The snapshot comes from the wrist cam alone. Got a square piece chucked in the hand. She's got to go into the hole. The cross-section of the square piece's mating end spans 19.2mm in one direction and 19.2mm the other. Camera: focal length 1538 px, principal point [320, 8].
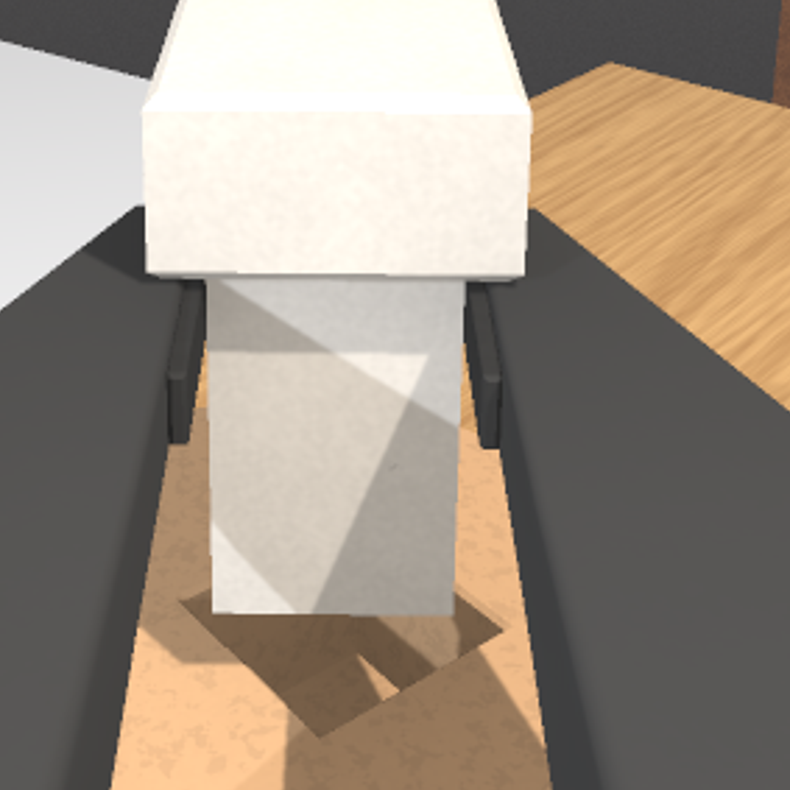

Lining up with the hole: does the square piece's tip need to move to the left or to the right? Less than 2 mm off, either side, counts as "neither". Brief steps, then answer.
Lower end at [333, 539], hole at [341, 611]
Gap along the axis ≈ 7.7 mm
Pushed straight in, it lands at [332, 614]
Its miss has a component of 8.4 px to the left
Scale that way ≈ 11.44 px/mm
Offset = 8.4 / 11.44 = 0.7 mm
Answer: neither

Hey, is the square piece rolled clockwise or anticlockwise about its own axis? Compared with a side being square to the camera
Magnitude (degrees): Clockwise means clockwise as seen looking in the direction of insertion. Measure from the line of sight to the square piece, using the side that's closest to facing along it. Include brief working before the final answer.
Across its lower end, its midline runs from [221, 537] to [445, 540]
Square to the camera, that would run from [221, 537] to [445, 540]
So it's rolled about 0°
Answer: 0°

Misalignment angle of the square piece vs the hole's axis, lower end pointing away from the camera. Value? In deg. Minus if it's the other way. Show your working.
Lower end at [333, 539]
30 mm back along its center line: [335, 219]
If it were straight, that would be at [335, 219]
The difference has a component of 0.0 px further from the camera
At about 5.38 px/mm, that's 0.0 / 5.38 = 0.0 mm
Its back end leans asin(0.0 / 30) = 0° that way
Answer: 0
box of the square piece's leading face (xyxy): [212, 472, 453, 616]
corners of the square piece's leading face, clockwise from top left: [229, 472], [438, 474], [453, 616], [212, 613]
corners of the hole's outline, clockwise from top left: [181, 596], [358, 512], [505, 625], [320, 731]
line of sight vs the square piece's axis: 54°
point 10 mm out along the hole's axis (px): [342, 513]
